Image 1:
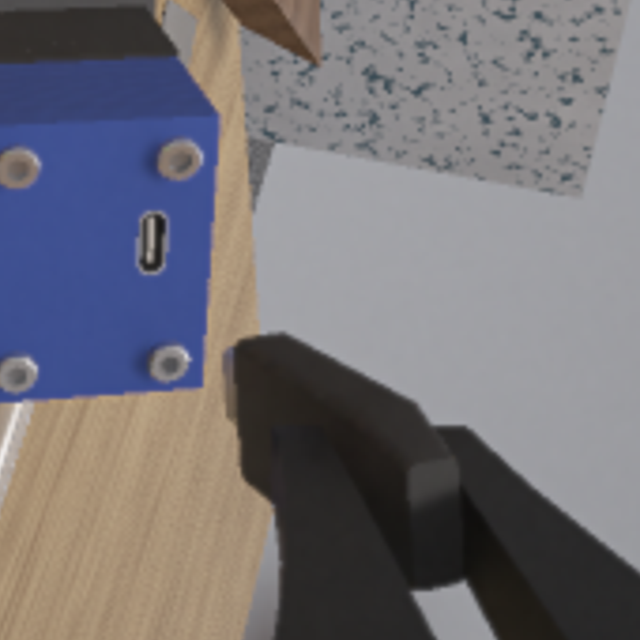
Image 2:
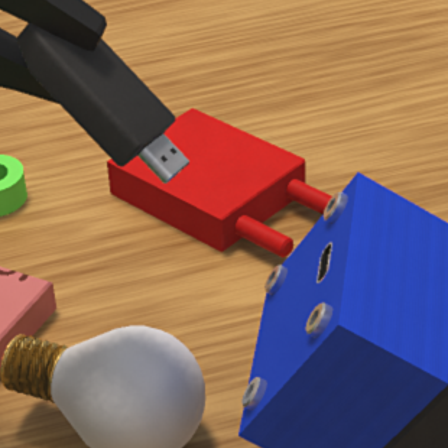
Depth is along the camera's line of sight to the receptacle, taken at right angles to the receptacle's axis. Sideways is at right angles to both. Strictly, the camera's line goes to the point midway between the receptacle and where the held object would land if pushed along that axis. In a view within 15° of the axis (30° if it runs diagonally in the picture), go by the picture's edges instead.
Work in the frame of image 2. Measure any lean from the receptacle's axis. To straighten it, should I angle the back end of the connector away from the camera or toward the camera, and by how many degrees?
Toward the camera, 10.6 degrees
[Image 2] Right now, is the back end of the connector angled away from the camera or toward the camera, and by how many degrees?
Away from the camera, 10.6 degrees
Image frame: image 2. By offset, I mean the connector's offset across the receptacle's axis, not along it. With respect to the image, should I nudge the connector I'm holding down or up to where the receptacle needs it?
down
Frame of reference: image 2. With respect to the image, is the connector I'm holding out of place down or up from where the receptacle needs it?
up
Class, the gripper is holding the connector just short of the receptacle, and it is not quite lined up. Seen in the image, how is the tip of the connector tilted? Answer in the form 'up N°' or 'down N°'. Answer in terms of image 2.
down 17.9°
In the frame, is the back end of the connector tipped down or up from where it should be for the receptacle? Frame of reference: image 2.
up
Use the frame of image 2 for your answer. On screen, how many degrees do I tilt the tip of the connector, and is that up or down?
17.9°, up
